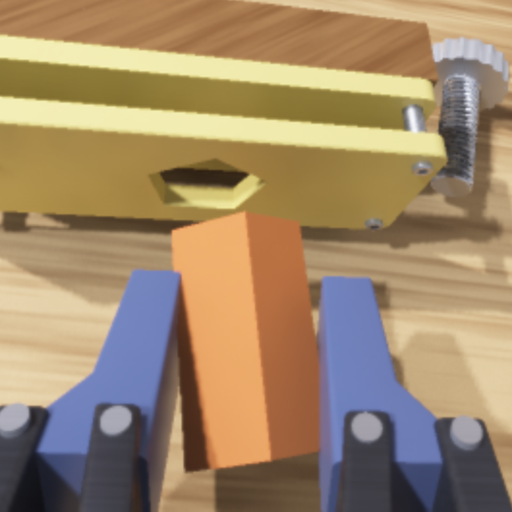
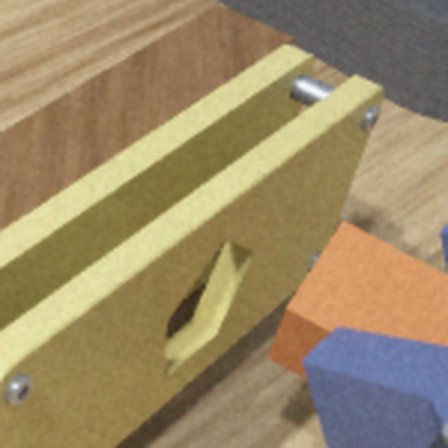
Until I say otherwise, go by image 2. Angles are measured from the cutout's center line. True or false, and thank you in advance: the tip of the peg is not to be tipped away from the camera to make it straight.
False
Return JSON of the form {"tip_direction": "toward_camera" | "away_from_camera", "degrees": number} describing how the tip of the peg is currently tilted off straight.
{"tip_direction": "toward_camera", "degrees": 8.6}
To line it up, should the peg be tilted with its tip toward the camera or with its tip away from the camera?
Tilt it 8.6° with its tip away from the camera.
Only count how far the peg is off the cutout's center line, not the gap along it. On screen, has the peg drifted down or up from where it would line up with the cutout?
Up
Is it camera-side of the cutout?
Yes.
